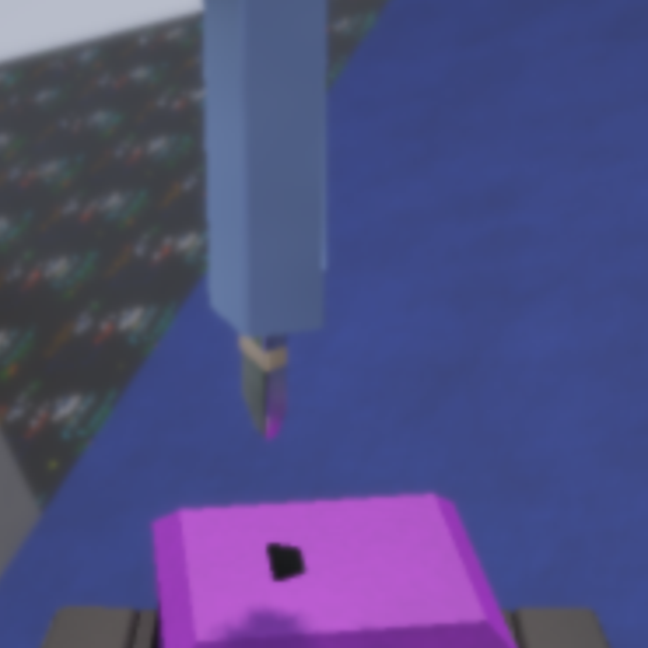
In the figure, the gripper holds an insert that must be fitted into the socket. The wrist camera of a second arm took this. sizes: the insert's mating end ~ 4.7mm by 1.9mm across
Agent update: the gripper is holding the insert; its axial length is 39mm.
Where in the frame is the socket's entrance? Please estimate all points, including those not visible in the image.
(286, 561)

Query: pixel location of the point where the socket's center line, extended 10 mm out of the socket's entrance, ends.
(285, 430)

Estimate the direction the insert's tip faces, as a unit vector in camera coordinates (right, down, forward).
[-0.01, 0.90, 0.44]

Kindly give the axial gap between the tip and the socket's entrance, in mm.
10.5 mm

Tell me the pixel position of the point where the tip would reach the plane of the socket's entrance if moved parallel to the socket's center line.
(268, 570)

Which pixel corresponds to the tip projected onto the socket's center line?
(285, 423)

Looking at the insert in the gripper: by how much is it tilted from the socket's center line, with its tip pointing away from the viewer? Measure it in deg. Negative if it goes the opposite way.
-4

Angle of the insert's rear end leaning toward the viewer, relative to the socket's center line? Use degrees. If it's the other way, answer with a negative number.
-4

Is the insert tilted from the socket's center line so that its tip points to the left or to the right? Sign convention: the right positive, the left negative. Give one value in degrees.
0

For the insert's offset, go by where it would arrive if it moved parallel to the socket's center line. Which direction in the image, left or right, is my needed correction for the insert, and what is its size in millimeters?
Right, 1.2 mm

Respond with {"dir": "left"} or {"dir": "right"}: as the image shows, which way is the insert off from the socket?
{"dir": "left"}

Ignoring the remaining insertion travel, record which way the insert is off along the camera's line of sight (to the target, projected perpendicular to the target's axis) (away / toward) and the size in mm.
Toward, 1.3 mm

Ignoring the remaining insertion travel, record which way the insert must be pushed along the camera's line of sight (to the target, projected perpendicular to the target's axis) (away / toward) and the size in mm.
Away, 1.3 mm
